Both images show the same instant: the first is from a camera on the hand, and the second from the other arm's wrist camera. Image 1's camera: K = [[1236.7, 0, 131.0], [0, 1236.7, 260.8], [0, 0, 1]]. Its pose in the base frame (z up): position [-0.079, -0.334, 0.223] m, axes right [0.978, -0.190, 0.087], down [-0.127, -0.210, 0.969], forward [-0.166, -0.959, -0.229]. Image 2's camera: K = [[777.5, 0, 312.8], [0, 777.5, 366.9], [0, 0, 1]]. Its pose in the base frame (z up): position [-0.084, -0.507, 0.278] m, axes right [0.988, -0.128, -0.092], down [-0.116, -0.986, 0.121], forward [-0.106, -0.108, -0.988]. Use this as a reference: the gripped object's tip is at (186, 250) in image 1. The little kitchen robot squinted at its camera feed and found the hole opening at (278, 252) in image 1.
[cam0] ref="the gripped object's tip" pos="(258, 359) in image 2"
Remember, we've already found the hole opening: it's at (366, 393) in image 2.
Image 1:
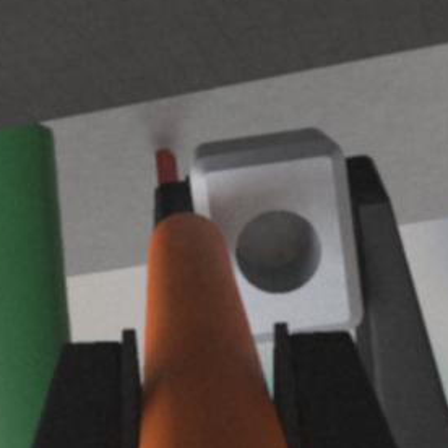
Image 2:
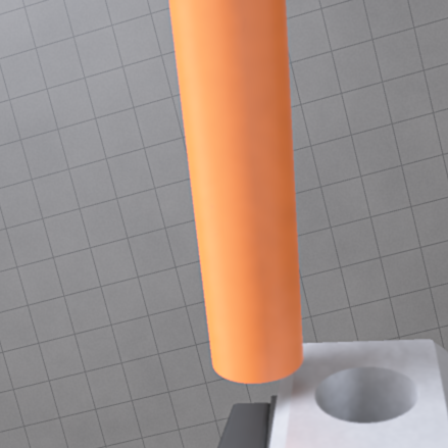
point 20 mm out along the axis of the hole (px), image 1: (288, 279)
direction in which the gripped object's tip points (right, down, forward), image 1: [0.02, -0.19, 0.98]
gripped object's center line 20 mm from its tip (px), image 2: (245, 211)
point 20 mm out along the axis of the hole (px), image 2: (361, 246)
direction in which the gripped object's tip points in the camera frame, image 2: [0.04, 0.86, 0.52]
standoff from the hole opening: 3.9 mm
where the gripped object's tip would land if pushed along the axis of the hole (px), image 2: (261, 384)
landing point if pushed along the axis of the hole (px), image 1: (186, 245)
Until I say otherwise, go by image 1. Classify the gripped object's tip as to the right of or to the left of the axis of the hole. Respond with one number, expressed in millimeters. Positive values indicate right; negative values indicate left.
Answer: -14.2
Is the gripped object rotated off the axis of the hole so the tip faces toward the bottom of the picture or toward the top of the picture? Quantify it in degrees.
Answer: 0°
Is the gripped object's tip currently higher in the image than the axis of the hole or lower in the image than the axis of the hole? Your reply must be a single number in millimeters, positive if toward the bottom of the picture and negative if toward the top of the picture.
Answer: -0.9
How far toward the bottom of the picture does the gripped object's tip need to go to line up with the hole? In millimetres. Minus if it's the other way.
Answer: 0.9
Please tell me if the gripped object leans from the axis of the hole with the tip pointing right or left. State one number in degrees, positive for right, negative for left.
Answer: -1
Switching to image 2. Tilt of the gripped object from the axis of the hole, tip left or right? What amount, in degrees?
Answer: 1° left
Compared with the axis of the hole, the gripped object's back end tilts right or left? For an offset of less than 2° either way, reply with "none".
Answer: none
